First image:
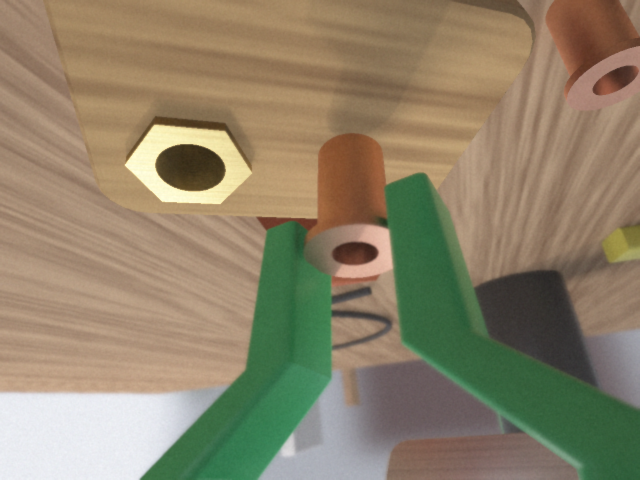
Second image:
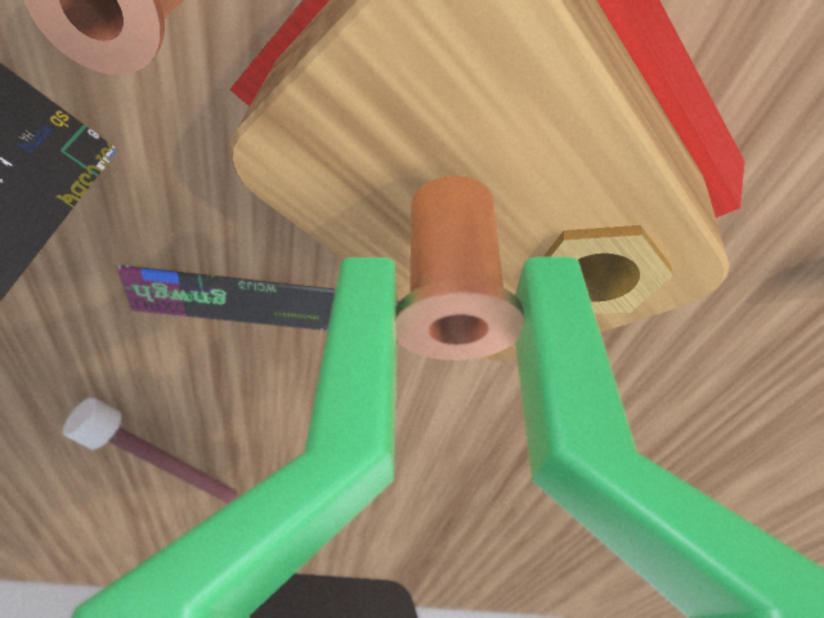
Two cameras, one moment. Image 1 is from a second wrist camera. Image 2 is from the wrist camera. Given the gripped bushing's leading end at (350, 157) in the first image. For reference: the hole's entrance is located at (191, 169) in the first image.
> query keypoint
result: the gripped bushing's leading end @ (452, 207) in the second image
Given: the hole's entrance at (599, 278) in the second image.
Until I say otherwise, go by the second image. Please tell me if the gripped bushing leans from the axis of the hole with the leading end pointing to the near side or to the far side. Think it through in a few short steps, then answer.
Leading end at (452, 207)
20 mm back along its center line: (457, 314)
If it were straight, that would be at (438, 307)
The difference has a component of 7.9 px to the far side
At about 4.51 px/mm, that's 7.9 / 4.51 = 1.8 mm
Its back end leans asin(1.8 / 20) = 5° that way, so its leading end points to the near side
=> Near side
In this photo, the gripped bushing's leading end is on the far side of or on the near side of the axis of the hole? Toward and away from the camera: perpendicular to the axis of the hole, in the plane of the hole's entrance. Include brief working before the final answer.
The second image: leading end at (452, 207), hole at (599, 278)
The first image: leading end at (350, 157), hole at (191, 169)
Let g be the gap along the axis, d the offset away from the second image's camera, and s the offset to the right in the second image
s ≈ -24.3 mm
In the second image it looks -13.7 mm out along the axis: 0.77 g + 0.63 d + 0.1 s = -13.7
In the first image it looks -5.1 mm out along the axis: 0.72 g - 0.36 d + 0.59 s = -5.1
Solving: g = 2.4 mm, d = -20.8 mm
=> Near side
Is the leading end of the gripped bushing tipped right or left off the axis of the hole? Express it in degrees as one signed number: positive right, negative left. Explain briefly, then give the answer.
Leading end at (452, 207)
20 mm back along its center line: (457, 314)
If it were straight, that would be at (438, 307)
The difference has a component of 17.7 px right
At about 7.28 px/mm, that's 17.7 / 7.28 = 2.4 mm
Its back end leans asin(2.4 / 20) = 7° that way, so its leading end points left
=> -7
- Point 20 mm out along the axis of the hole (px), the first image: (187, 253)
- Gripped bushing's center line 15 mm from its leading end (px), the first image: (353, 218)
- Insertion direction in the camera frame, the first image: [-0.14, -0.82, 0.55]
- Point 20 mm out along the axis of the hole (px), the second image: (608, 375)
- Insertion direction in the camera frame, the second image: [0.14, -0.80, 0.59]
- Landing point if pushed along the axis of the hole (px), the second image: (453, 196)
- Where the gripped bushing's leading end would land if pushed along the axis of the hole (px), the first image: (347, 149)
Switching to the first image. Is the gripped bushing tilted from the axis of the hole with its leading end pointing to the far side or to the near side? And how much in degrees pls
1 degree to the near side
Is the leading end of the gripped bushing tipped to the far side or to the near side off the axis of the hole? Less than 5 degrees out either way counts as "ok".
ok
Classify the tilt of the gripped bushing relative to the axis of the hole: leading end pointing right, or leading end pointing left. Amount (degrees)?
9 degrees right
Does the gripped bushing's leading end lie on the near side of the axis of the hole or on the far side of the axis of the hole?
Near side
